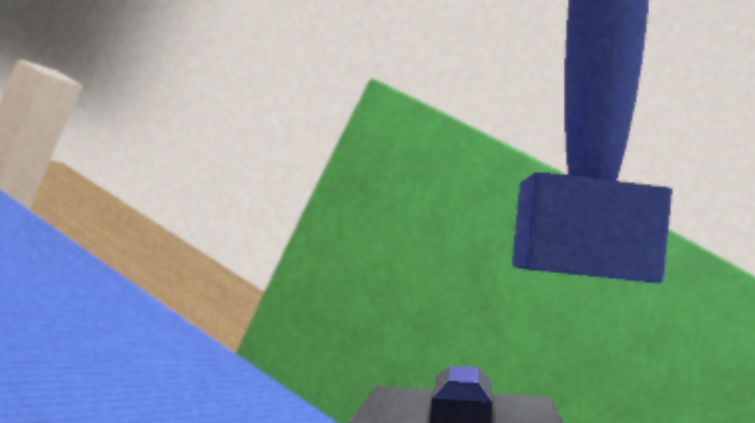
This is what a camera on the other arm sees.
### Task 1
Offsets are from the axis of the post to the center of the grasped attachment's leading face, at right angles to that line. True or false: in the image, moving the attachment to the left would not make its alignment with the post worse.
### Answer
True
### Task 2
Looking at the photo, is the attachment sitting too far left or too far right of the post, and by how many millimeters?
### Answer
Too far right, 12.5 mm
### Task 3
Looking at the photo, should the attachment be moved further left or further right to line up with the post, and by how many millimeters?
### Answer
Further left, 12.5 mm
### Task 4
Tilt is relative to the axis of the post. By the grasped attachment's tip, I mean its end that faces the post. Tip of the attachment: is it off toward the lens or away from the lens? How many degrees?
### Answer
Toward the lens, 8.7°
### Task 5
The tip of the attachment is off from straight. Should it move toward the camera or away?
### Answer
away
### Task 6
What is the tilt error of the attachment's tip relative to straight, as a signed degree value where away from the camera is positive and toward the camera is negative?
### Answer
-8.7°
